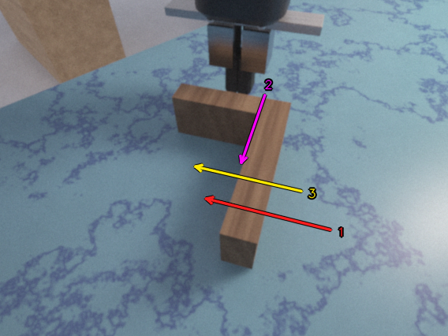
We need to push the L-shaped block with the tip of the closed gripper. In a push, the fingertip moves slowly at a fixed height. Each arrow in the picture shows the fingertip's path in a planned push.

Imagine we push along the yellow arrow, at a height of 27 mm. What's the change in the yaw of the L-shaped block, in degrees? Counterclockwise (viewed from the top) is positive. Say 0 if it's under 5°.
-47
